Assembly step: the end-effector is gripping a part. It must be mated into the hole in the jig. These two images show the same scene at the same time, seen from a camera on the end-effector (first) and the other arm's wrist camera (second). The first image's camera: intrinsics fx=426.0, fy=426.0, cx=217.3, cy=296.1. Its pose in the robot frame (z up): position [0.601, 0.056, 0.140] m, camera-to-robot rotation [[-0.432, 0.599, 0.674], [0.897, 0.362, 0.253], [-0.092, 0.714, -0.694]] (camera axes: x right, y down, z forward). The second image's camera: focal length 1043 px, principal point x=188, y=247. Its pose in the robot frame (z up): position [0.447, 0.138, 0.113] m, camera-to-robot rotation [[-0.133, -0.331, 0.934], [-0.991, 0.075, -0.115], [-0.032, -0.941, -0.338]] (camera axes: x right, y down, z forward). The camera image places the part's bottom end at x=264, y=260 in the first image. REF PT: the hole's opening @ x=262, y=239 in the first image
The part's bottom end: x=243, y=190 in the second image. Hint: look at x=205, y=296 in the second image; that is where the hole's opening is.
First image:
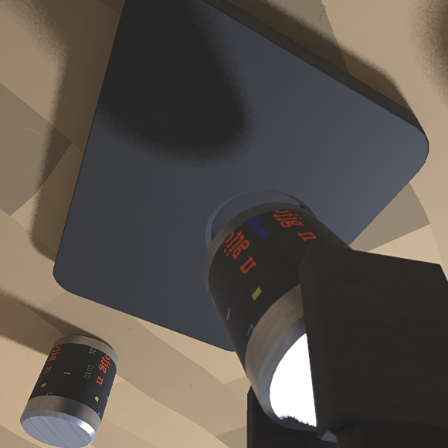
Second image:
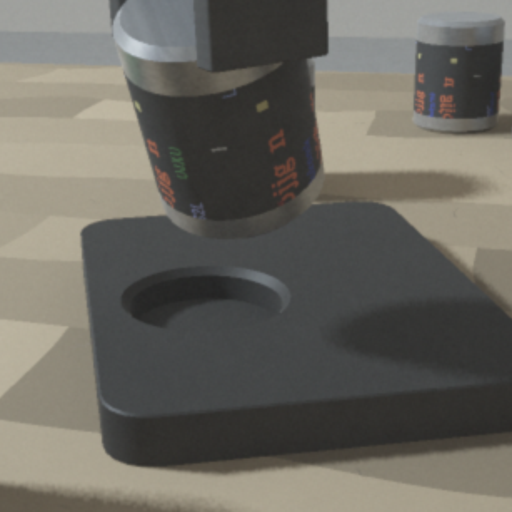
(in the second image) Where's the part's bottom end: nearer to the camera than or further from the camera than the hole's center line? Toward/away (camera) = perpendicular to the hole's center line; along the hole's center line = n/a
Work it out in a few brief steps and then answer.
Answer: The second image: leading end at x=243, y=190, hole at x=205, y=296
The first image: leading end at x=264, y=260, hole at x=262, y=239
Let g be the gap along the axis, d the offset away from the second image's camera, and s the offset to the right in the second image
s ≈ 9.8 mm
In the second image it looks 24.0 mm out along the axis: 0.92 g + 0.38 d - 0.01 s = 24.0
In the first image it looks 0.9 mm across the axis (right is positive): -0.61 d - 0.79 s = 0.9
Solving: g = 32.0 mm, d = -14.2 mm
Final answer: Nearer

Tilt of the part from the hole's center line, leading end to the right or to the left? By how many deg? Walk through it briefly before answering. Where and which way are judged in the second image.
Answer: Leading end at x=243, y=190
30 mm back along its center line: x=219, y=80
If it were straight, that would be at x=241, y=59
The difference has a component of 23.6 px to the left
At about 4.64 px/mm, that's 23.6 / 4.64 = 5.1 mm
Its rear end leans asin(5.1 / 30) = 10° that way, so its leading end points to the right
Final answer: 10 degrees right

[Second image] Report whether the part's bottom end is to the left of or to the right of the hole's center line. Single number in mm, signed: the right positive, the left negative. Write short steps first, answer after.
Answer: Leading end at x=243, y=190, hole at x=205, y=296
Gap along the axis ≈ 31.9 mm
Pushed straight in, it lands at x=245, y=318
Its miss has a component of 39.7 px to the right
Scale that way ≈ 4.06 px/mm
Offset = 39.7 / 4.06 = 9.8 mm
Final answer: +9.8

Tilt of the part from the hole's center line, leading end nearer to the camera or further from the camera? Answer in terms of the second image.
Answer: Further
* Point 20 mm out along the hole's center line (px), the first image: x=260, y=276
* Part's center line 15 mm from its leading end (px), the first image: x=283, y=287
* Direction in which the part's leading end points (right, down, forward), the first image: [-0.26, -0.54, 0.80]
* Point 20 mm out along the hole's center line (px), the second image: x=203, y=221
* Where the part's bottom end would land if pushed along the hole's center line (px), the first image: x=265, y=200

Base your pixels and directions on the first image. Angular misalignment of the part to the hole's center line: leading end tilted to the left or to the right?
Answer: Left

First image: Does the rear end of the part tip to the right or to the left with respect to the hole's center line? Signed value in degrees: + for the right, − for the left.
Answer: +21
